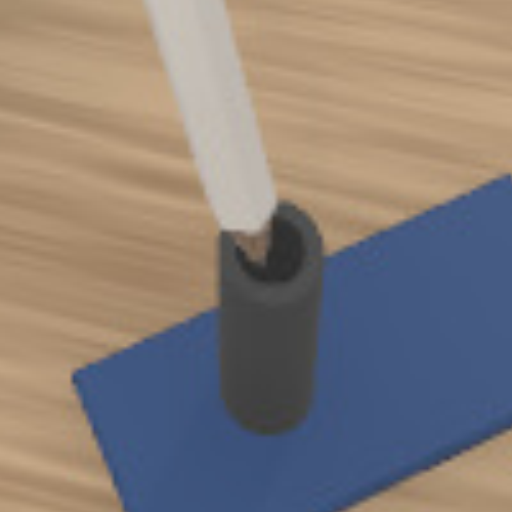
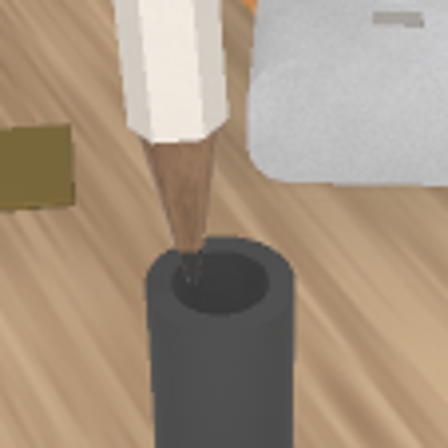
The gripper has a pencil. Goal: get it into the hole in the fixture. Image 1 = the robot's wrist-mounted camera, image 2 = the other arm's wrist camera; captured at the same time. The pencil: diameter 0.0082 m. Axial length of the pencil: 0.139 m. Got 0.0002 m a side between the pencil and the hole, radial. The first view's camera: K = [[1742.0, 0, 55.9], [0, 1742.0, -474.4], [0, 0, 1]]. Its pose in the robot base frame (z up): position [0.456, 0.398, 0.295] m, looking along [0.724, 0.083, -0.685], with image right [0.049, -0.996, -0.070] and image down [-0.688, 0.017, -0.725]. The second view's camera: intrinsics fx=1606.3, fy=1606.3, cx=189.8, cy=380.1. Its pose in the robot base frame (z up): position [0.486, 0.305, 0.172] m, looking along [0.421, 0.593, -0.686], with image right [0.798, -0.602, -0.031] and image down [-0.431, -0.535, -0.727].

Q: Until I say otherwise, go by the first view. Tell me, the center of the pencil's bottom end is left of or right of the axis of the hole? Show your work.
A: Lower end at (261, 265), hole at (270, 250)
Gap along the axis ≈ 0.2 mm
Pushed straight in, it lands at (261, 266)
Its miss has a component of 8.8 px left
Scale that way ≈ 8.22 px/mm
Offset = 8.8 / 8.22 = 1.1 mm
Answer: Left

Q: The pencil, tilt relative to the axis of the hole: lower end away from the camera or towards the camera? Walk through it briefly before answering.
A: Lower end at (261, 265)
50 mm back along its center line: (194, 36)
If it were straight, that would be at (266, 54)
The difference has a component of 16.3 px away from the camera
At about 8.72 px/mm, that's 16.3 / 8.72 = 1.9 mm
Its tail end leans asin(1.9 / 50) = 2° that way, so its lower end points towards the camera
Answer: Towards

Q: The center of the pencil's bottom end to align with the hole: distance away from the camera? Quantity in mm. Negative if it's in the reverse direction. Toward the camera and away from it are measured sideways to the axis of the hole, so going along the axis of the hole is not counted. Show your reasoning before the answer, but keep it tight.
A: The first view: lower end at (261, 265), hole at (270, 250)
The second view: lower end at (193, 283), hole at (220, 282)
Let g be the gap along the axis, d the offset away from the first view's camera, and s the offset to the right in the first view
s ≈ -1.1 mm
In the first view it looks -1.9 mm out along the axis: 0.41 g + 0.91 d + 0.01 s = -1.9
In the second view it looks 0.0 mm out along the axis: 0.77 g + 0.35 d - 0.54 s = 0.0
Solving: g = 0.2 mm, d = -2.2 mm
Answer: 2.2

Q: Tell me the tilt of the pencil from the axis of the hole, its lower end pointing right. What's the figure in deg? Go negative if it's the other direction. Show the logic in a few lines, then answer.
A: Lower end at (261, 265)
50 mm back along its center line: (194, 36)
If it were straight, that would be at (266, 54)
The difference has a component of 73.8 px left
At about 9.72 px/mm, that's 73.8 / 9.72 = 7.6 mm
Its tail end leans asin(7.6 / 50) = 9° that way, so its lower end points right
Answer: 9
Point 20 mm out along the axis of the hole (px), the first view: (273, 173)
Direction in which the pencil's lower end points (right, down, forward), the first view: [0.21, 0.75, 0.63]
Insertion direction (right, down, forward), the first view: [0.07, 0.73, 0.69]
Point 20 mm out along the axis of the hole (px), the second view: (215, 87)
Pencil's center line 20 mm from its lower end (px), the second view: (173, 71)
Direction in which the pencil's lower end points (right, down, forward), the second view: [0.08, 0.82, 0.57]
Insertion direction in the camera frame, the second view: [0.03, 0.73, 0.69]
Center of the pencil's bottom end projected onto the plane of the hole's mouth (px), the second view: (193, 285)

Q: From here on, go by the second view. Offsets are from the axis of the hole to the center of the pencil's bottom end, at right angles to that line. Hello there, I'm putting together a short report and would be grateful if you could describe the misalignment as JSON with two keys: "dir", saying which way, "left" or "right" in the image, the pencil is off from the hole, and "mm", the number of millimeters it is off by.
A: {"dir": "left", "mm": 2.4}

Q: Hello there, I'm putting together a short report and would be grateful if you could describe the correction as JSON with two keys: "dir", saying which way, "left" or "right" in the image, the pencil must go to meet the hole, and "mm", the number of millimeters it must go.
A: {"dir": "right", "mm": 2.4}
